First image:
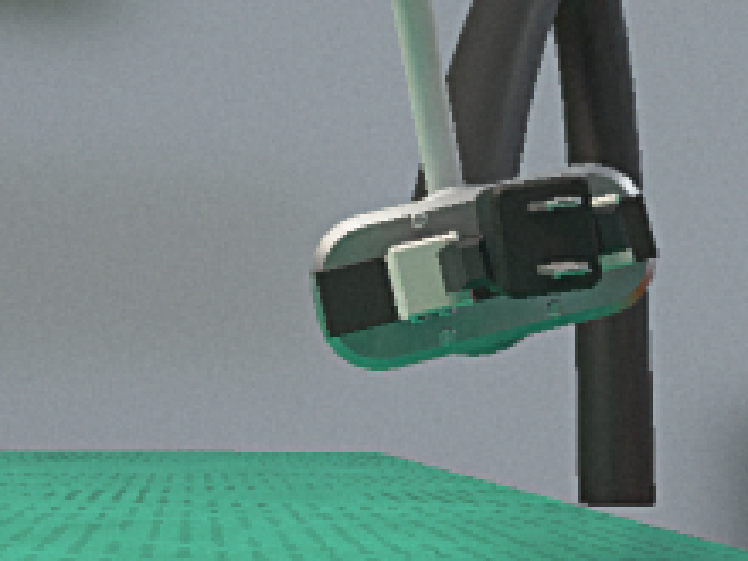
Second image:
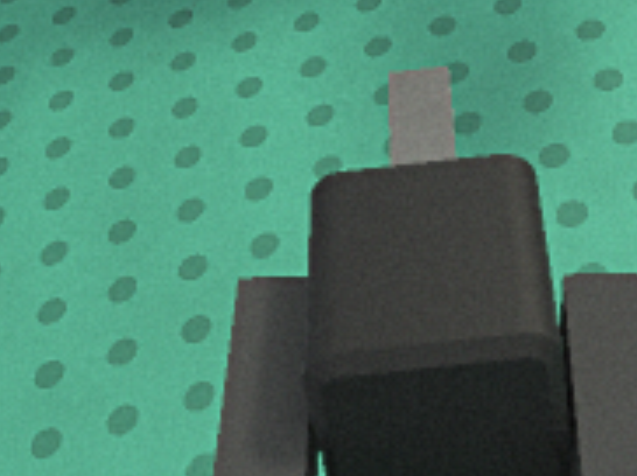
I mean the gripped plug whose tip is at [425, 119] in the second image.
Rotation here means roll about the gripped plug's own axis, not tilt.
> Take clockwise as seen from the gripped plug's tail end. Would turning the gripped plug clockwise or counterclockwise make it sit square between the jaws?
clockwise
